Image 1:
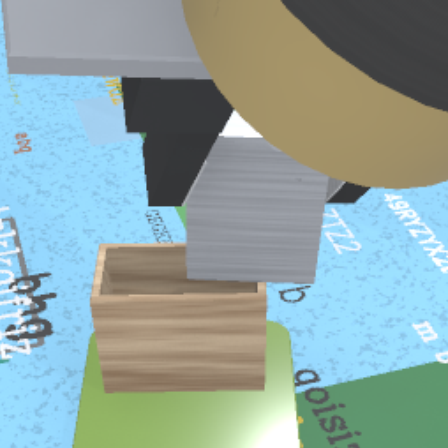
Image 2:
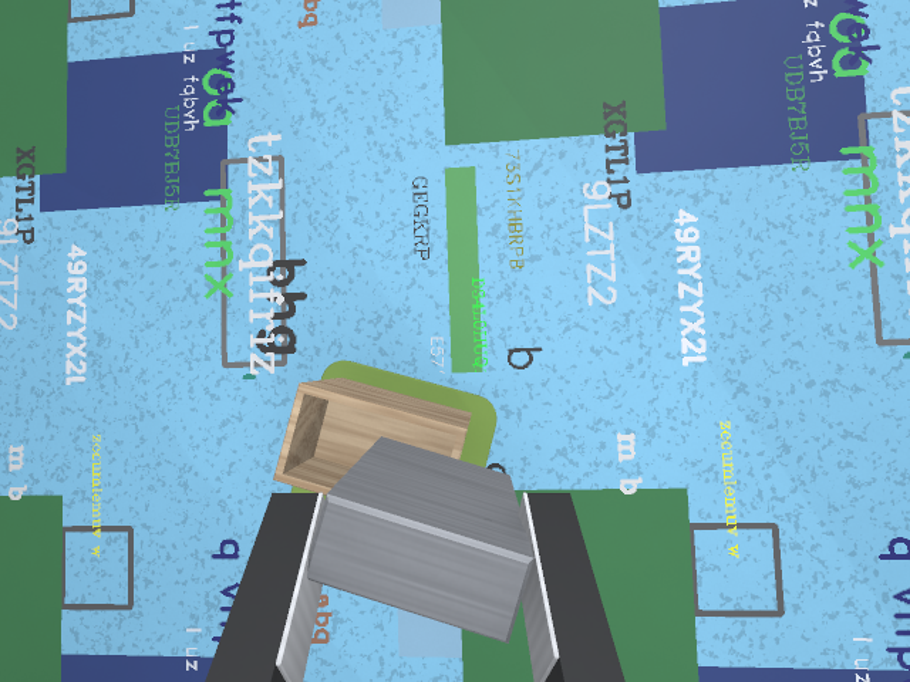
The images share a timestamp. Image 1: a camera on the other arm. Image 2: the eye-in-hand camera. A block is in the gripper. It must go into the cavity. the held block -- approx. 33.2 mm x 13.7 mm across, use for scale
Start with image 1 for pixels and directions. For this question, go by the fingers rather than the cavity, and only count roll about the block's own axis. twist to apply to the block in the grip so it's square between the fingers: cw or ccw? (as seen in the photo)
ccw

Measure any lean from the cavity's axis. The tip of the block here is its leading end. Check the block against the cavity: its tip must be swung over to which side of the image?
Right

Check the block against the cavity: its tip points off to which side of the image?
Left

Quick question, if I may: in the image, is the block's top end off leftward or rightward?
It is off 2.5° rightward.

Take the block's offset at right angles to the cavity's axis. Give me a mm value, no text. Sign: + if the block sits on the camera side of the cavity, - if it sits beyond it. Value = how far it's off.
1.4

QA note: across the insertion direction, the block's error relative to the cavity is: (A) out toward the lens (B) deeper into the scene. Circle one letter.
A

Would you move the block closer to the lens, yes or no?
No

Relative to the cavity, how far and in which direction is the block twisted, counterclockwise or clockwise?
It's twisted 1.8° clockwise.

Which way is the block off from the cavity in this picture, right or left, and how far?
Right, 18.9 mm

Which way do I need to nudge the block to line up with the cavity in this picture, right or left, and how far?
Left, 18.9 mm

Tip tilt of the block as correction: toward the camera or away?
As correction, the tip should be tilted 2.0° toward the camera.

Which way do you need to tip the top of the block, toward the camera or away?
away
